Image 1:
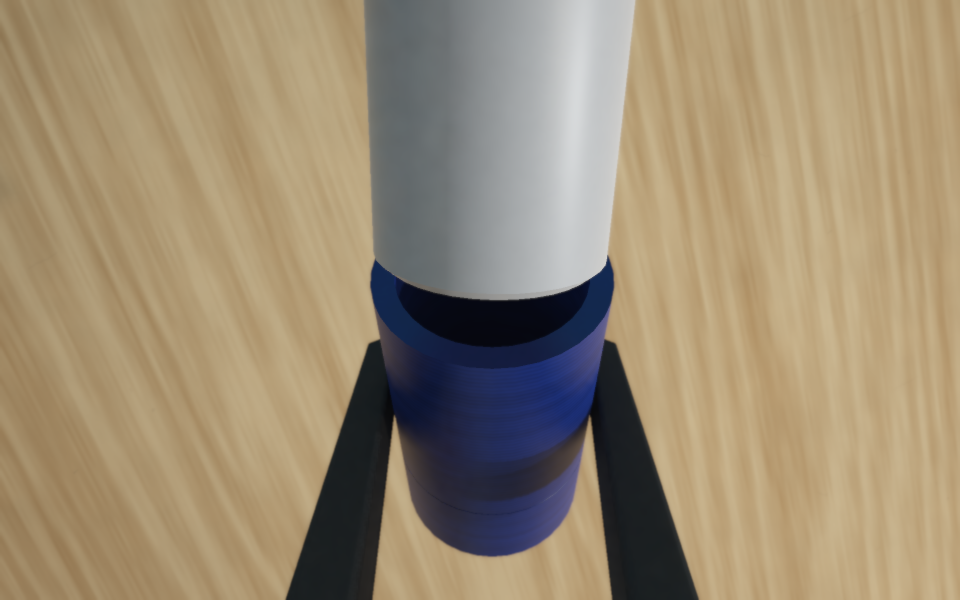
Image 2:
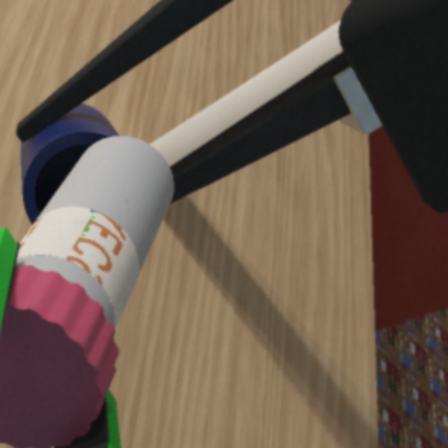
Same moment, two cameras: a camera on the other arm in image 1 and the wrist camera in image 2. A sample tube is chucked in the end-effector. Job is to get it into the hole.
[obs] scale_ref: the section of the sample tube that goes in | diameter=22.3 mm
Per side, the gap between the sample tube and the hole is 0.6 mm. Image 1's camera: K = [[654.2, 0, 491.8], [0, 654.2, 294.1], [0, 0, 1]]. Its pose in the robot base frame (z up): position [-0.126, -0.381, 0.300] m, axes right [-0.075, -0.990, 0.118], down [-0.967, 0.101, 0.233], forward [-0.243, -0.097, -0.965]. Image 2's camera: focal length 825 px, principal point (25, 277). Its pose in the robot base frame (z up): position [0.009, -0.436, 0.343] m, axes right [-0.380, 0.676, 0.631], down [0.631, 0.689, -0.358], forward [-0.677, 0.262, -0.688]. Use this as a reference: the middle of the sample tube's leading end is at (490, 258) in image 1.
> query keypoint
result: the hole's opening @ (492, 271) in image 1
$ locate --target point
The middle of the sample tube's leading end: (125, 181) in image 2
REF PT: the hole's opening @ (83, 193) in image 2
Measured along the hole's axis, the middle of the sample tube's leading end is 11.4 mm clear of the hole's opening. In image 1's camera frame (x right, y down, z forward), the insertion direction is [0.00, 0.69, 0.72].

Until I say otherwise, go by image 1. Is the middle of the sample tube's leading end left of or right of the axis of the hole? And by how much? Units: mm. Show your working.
Tip at (490, 258), hole at (492, 271)
Gap along the axis ≈ 11.4 mm
Pushed straight in, it lands at (490, 334)
Its miss has a component of 2.0 px left
Scale that way ≈ 8.7 px/mm
Offset = 2.0 / 8.7 = 0.2 mm
Answer: left, 0.2 mm
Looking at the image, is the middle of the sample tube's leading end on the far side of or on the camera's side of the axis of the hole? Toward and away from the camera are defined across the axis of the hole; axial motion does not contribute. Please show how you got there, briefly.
Image 1: tip at (490, 258), hole at (492, 271)
Image 2: tip at (125, 181), hole at (83, 193)
Let g be the gap along the axis, d the offset away from image 1's camera, and s the offset to the right in image 1
s ≈ -0.2 mm
In image 1 it looks 1.3 mm out along the axis: 0.72 g + 0.7 d = 1.3
In image 2 it looks 9.6 mm across the axis (right is positive): -0.96 d - 0.26 s = 9.6
Solving: g = 11.5 mm, d = -9.9 mm
Answer: camera's side
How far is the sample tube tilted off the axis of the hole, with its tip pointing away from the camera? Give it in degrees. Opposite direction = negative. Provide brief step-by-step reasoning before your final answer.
If it were straight, the sample tube would be seen about 47° from end-on
It's seen about 70° from end-on
Its back end leans 70 - 47 = 23° away from the camera, so its tip points towards the camera
Answer: -23
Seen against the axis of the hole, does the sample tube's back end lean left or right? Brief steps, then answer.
Tip at (490, 258)
20 mm back along its center line: (497, 37)
If it were straight, that would be at (489, 63)
The difference has a component of 8.9 px right
At about 12.49 px/mm, that's 8.9 / 12.49 = 0.7 mm
Its back end leans asin(0.7 / 20) = 2° that way, so its tip points left
Answer: right
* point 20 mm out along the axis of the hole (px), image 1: (492, 125)
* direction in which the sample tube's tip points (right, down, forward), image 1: [-0.03, 0.92, 0.39]
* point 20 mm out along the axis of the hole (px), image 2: (91, 215)
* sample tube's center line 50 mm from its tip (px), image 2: (59, 297)
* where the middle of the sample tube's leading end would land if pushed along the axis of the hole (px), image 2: (118, 170)
